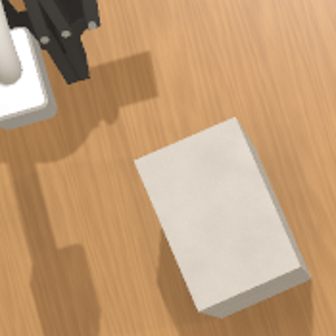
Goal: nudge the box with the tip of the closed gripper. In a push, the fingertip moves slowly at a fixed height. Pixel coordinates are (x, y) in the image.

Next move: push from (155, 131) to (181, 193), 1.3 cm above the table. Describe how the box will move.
It slides, and turns counterclockwise by about 10° (seen from above).
